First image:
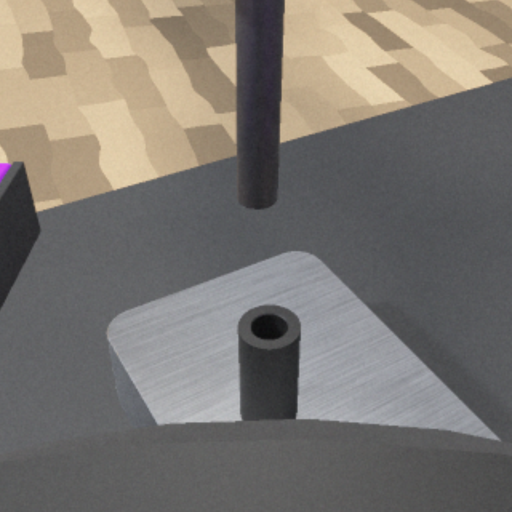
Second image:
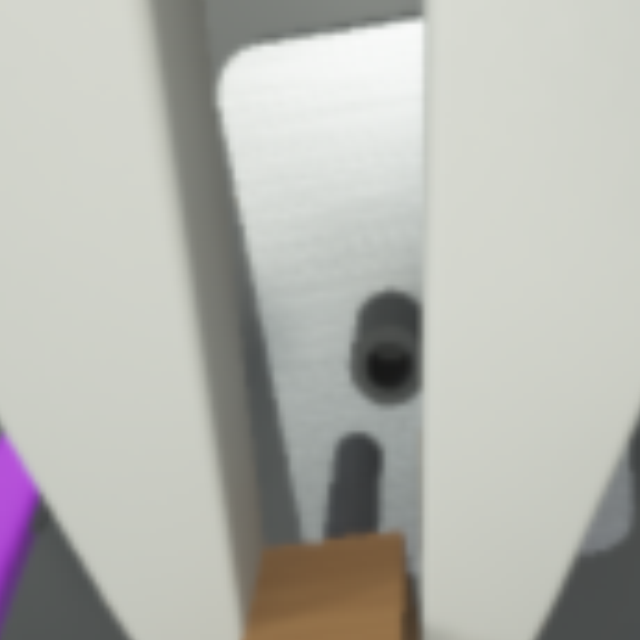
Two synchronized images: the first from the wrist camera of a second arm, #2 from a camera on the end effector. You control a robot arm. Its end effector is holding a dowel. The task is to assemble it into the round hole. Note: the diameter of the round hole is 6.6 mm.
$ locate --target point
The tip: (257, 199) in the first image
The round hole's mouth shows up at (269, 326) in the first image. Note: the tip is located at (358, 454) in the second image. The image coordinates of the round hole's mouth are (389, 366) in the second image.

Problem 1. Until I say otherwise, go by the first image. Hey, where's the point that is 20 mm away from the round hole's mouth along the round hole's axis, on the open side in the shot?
(270, 238)

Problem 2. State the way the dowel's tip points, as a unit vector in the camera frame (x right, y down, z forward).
[-0.07, 0.77, 0.63]

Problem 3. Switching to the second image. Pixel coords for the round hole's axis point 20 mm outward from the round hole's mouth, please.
(386, 407)

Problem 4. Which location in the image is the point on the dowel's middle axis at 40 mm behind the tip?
(344, 599)

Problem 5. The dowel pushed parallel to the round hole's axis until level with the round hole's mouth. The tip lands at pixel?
(366, 386)

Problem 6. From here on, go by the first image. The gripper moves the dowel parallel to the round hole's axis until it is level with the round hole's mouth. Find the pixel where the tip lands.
(258, 341)

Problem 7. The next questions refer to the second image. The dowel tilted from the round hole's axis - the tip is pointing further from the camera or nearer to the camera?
Nearer

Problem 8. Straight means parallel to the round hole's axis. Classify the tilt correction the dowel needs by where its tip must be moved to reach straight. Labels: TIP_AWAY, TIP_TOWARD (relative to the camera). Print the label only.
TIP_AWAY

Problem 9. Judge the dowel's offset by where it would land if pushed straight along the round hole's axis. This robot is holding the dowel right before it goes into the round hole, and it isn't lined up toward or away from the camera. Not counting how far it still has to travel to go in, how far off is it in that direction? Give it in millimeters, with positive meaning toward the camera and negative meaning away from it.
-3.1 mm

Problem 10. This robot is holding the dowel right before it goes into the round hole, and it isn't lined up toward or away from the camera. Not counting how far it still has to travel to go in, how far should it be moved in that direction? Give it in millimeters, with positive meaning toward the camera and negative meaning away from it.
+3.1 mm

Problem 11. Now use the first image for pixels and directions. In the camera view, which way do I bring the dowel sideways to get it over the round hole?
To the right

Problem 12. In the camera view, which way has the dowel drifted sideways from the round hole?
To the left

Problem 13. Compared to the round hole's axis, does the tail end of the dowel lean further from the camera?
No
